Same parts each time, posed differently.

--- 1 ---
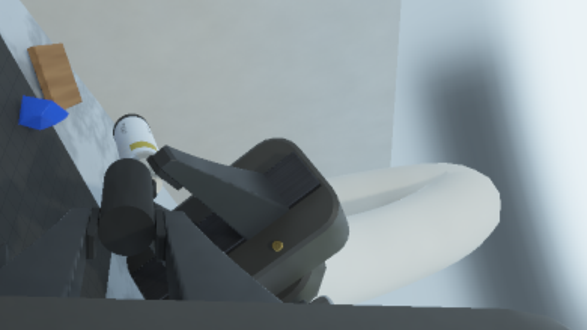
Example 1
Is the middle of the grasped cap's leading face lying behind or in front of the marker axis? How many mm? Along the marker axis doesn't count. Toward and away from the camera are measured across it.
in front, 8.0 mm
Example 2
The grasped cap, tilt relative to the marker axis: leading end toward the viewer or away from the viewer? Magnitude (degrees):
away, 2.2°
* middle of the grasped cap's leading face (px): [128, 180]

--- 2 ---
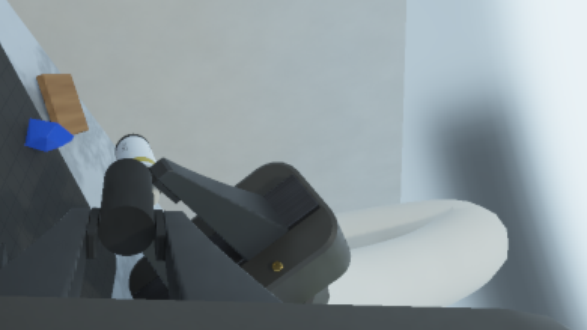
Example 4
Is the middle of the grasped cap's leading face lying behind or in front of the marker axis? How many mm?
in front, 12.3 mm
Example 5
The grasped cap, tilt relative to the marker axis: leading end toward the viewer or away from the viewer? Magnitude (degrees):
toward, 2.6°
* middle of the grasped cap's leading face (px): [128, 180]

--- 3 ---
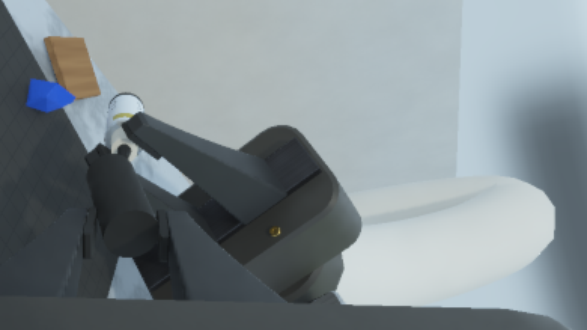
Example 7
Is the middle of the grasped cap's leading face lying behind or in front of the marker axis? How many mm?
behind, 1.2 mm
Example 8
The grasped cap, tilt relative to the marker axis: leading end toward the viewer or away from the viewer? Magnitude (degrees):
toward, 6.5°
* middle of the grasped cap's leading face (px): [110, 175]

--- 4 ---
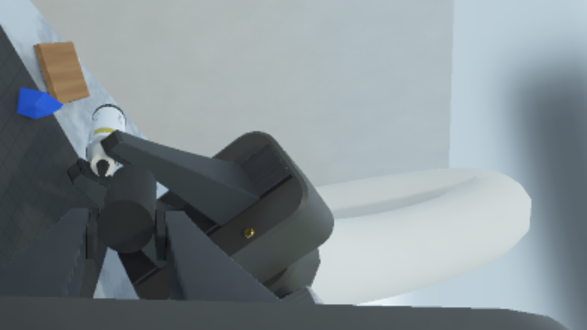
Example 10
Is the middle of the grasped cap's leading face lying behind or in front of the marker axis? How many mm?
in front, 7.5 mm
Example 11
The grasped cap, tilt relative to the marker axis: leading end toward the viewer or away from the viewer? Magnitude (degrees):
away, 5.8°
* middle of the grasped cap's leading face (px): [133, 186]

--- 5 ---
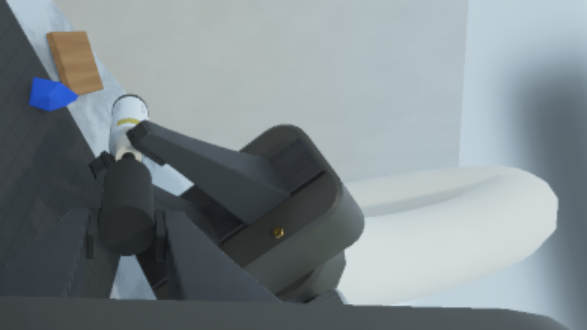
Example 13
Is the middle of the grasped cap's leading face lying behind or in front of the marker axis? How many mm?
0.0 mm
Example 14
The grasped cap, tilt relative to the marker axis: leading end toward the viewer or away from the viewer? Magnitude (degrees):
0.0°
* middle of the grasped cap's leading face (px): [128, 180]

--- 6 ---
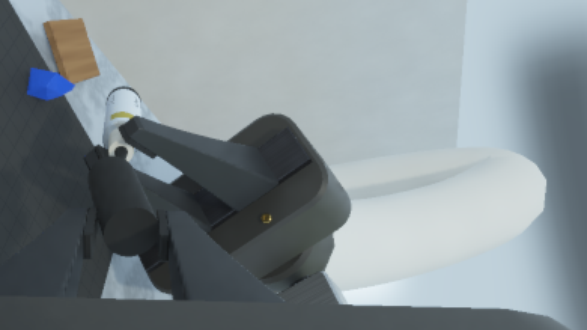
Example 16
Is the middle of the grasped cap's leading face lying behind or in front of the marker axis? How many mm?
in front, 4.1 mm
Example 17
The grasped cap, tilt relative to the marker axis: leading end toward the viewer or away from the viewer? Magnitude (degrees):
away, 1.1°
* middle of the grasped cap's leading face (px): [111, 178]

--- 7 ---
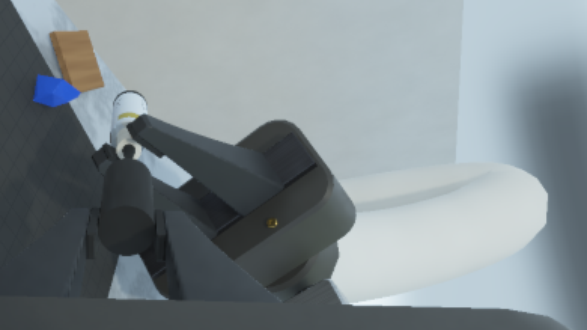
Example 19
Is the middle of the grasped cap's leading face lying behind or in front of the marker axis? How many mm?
in front, 1.7 mm
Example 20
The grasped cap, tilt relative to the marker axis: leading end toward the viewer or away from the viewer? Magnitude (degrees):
0.0°
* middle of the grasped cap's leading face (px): [128, 180]
